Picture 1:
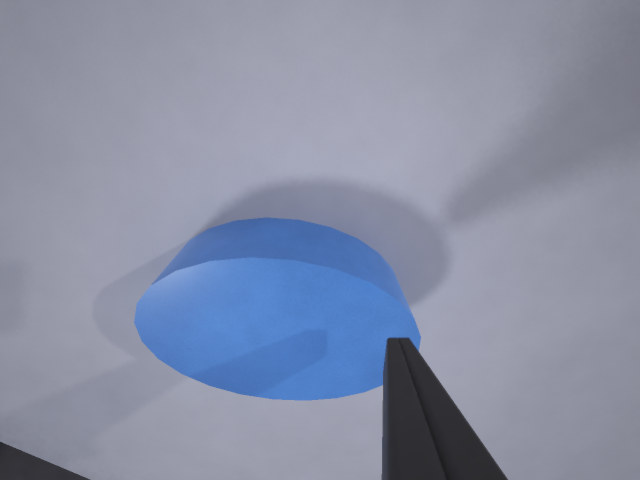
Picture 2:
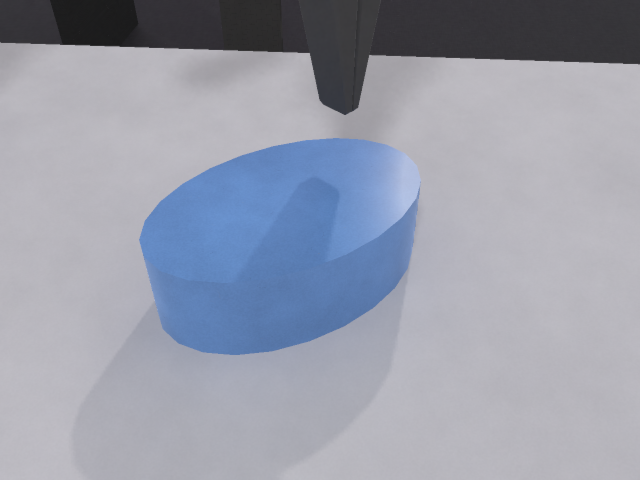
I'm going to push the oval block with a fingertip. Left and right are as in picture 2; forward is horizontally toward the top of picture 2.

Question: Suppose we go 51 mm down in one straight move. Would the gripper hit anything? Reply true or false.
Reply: true
